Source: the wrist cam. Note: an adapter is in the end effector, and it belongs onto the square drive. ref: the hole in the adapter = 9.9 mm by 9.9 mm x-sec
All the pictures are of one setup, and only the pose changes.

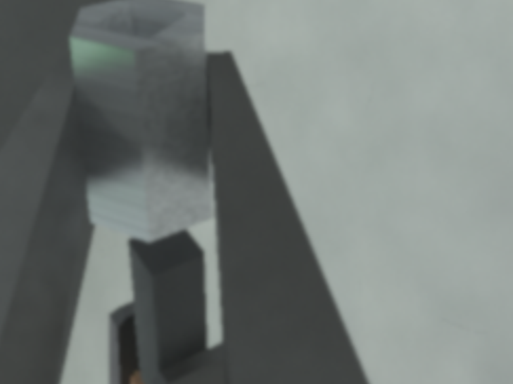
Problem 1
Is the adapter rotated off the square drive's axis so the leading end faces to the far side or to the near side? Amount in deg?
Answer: 6 degrees to the near side
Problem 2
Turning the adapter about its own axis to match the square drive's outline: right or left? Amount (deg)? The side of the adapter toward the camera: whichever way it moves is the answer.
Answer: 31 degrees left
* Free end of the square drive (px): (166, 246)
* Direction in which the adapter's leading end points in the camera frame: [0.02, 0.91, 0.42]

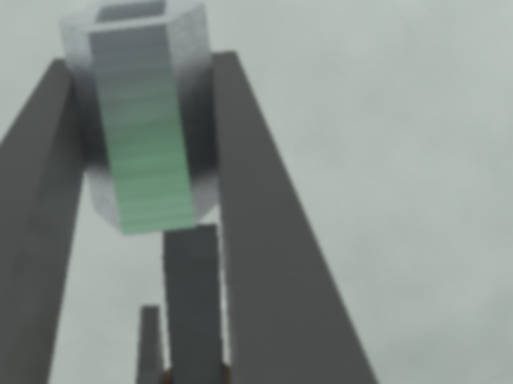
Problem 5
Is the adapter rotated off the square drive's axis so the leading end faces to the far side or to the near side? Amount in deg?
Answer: 7 degrees to the near side
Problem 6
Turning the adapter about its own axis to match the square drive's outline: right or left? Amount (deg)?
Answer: 0 degrees
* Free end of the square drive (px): (190, 241)
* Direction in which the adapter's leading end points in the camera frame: [0.11, 0.95, 0.30]

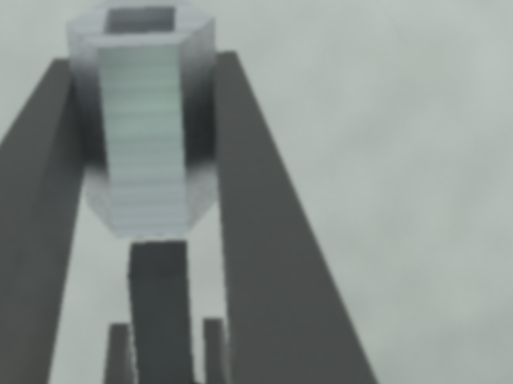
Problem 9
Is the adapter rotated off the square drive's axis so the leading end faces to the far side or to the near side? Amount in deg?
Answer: 0 degrees
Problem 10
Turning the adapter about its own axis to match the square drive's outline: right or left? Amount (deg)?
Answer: 0 degrees
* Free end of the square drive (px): (158, 258)
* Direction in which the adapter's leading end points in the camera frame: [0.02, 0.91, 0.42]

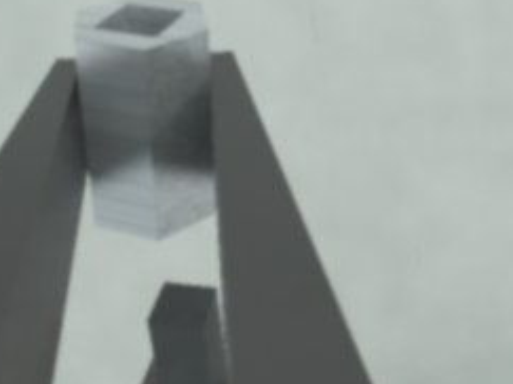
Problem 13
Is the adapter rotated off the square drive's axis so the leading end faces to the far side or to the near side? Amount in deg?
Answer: 2 degrees to the near side
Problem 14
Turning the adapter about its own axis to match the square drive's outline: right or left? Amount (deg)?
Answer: 8 degrees right
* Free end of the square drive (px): (182, 304)
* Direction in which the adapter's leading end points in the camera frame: [0.02, 0.91, 0.42]

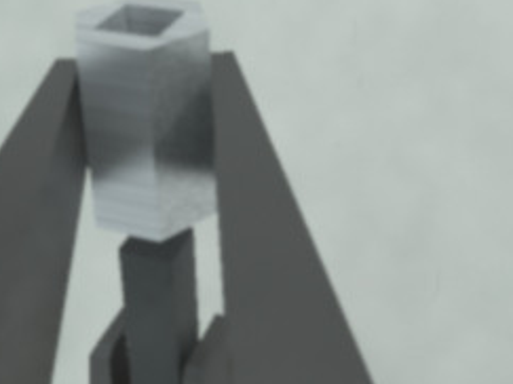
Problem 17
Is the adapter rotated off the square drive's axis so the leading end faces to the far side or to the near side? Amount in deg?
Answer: 0 degrees
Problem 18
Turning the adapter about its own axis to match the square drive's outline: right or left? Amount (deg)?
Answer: 0 degrees
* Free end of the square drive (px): (156, 239)
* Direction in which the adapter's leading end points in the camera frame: [0.02, 0.91, 0.42]

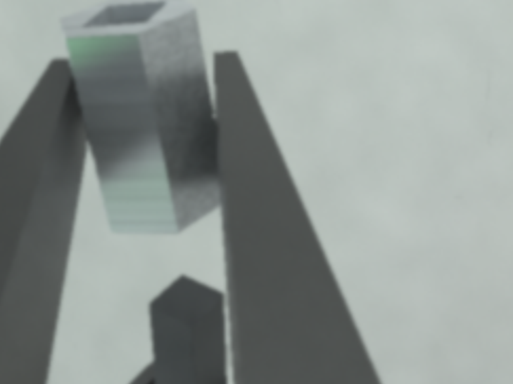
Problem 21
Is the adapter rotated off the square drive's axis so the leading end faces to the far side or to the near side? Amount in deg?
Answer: 6 degrees to the near side
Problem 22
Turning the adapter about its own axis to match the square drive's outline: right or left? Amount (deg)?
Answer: 21 degrees left
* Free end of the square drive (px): (186, 299)
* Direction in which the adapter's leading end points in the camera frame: [0.15, 0.93, 0.33]

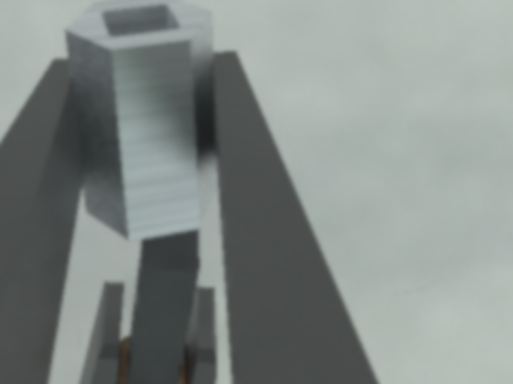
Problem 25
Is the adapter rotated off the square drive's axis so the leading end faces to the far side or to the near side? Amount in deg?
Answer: 11 degrees to the near side
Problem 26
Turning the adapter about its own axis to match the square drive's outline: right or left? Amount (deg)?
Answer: 12 degrees left
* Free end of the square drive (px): (170, 246)
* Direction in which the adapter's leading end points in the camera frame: [0.02, 0.91, 0.42]
